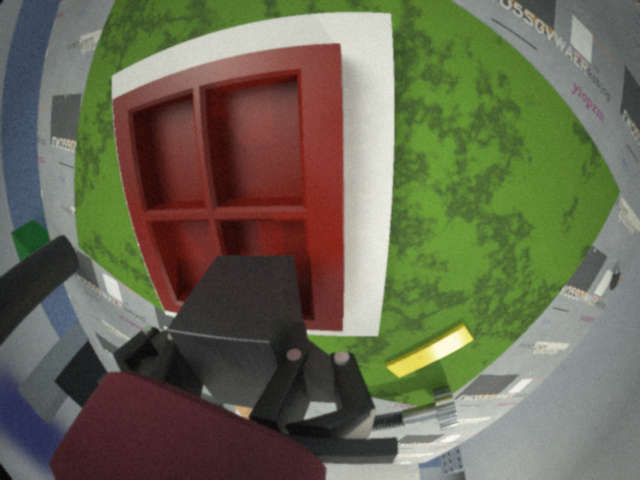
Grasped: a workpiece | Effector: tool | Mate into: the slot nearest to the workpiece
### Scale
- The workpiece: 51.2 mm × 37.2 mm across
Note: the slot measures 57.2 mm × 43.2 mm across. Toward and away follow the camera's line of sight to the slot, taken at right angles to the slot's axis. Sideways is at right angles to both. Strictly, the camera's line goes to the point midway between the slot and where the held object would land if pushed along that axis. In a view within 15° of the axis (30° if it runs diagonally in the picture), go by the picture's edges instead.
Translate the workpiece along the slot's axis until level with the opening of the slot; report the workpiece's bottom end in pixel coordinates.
(268, 288)
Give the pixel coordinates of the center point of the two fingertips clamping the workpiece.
(252, 336)
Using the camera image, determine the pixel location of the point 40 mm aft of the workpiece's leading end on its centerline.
(242, 362)
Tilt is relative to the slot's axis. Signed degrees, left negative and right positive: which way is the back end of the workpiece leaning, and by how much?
+4°
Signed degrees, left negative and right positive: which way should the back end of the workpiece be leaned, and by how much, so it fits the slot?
-4°
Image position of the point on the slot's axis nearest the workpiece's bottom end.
(261, 283)
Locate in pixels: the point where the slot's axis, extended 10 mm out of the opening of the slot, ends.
(260, 285)
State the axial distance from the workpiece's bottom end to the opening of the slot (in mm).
8.4 mm
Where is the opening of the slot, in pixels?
(266, 274)
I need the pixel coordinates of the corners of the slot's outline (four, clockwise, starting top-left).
(218, 222), (303, 222), (311, 317), (240, 312)
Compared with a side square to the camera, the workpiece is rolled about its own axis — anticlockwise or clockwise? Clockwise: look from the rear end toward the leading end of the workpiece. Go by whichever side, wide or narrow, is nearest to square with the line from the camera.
anticlockwise
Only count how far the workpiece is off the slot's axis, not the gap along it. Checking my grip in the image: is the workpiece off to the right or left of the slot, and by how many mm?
Right, 4.2 mm
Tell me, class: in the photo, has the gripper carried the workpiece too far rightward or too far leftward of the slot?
It has carried it too far rightward.
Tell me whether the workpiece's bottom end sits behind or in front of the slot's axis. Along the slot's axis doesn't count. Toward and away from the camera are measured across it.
behind
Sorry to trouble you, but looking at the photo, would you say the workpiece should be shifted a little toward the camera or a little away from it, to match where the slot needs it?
toward
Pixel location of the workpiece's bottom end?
(263, 298)
